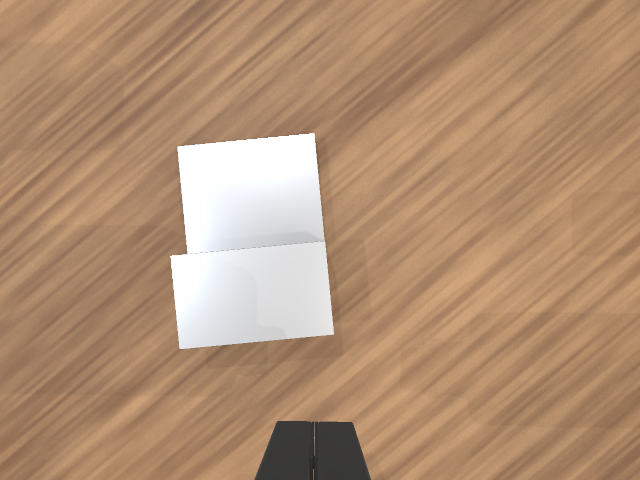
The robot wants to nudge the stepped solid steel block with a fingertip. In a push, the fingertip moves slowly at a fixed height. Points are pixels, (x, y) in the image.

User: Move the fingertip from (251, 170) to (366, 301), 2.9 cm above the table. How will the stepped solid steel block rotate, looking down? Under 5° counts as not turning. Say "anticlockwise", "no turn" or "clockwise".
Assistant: clockwise
